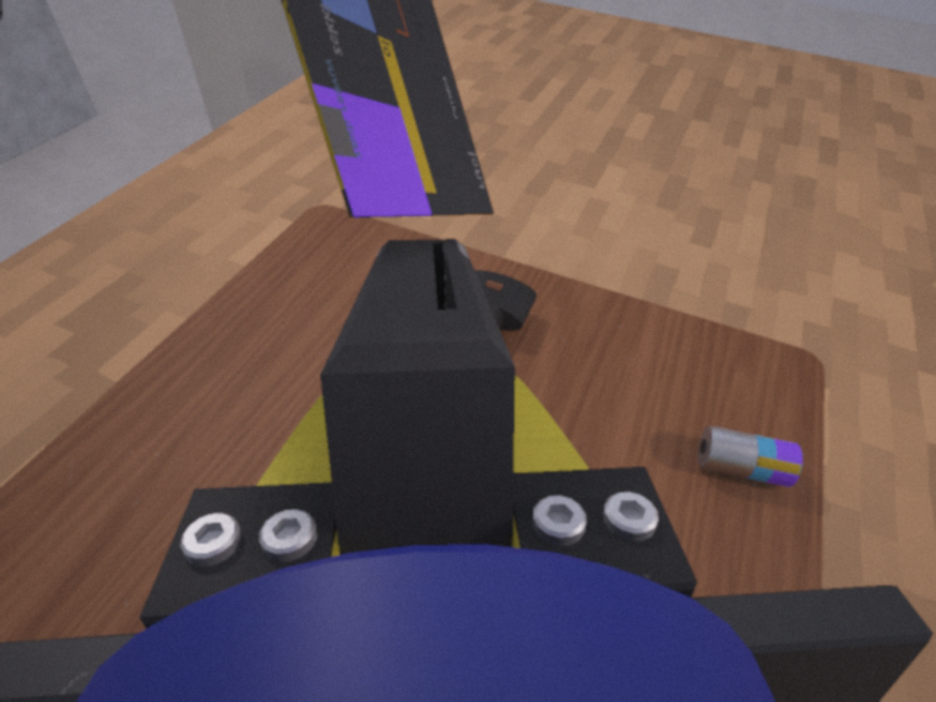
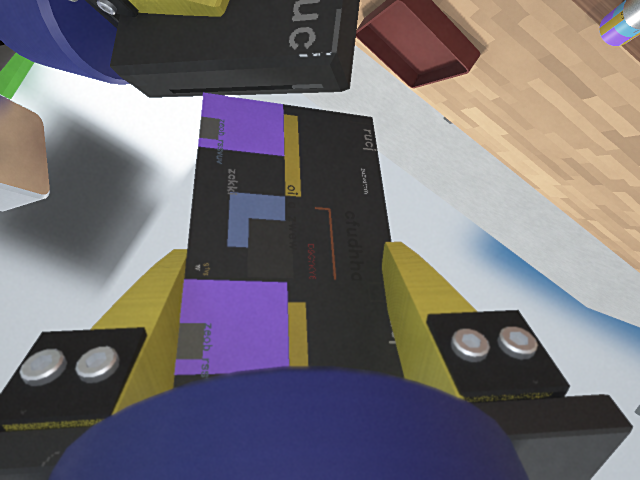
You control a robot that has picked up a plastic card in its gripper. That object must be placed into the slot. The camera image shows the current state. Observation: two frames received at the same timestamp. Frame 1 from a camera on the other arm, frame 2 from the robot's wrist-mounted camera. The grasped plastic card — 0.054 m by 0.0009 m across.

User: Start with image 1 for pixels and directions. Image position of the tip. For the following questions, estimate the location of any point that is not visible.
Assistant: [437, 215]

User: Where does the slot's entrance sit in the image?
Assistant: [441, 266]

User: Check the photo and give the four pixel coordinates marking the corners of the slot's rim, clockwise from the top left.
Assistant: [432, 242], [443, 242], [457, 309], [437, 309]

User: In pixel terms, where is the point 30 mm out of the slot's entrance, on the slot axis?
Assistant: [435, 68]

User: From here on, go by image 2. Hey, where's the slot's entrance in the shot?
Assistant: [242, 88]

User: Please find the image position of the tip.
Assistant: [292, 105]

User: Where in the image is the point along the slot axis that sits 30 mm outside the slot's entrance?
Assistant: [229, 175]

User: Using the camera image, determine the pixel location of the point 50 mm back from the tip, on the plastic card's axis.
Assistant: [297, 249]

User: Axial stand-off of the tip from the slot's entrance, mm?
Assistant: 6.5 mm

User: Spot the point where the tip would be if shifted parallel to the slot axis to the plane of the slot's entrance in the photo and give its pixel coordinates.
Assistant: [294, 86]

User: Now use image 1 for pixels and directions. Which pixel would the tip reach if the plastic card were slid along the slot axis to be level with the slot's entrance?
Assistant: [438, 249]

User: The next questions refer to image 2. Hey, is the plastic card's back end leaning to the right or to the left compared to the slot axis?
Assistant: right

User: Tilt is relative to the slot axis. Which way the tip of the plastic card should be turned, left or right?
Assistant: It should be turned to the right.

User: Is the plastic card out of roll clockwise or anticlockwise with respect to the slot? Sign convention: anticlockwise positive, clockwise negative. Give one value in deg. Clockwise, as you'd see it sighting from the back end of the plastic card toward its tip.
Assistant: -29

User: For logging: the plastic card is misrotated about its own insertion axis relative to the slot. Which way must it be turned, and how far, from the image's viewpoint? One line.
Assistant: counterclockwise 29 degrees

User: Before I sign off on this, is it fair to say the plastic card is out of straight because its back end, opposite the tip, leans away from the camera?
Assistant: No

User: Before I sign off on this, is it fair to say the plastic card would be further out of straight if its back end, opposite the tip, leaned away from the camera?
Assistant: No

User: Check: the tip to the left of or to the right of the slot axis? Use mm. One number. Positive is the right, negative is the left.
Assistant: +16.4

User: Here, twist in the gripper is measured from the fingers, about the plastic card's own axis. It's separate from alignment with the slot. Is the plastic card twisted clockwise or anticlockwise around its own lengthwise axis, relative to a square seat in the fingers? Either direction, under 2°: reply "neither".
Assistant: clockwise

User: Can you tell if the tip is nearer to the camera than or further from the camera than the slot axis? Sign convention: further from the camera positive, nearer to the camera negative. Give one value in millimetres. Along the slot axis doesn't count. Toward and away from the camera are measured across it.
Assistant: -8.6

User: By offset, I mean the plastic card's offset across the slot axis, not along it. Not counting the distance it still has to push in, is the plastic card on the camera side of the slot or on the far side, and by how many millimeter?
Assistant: On the camera side, 8.6 mm.
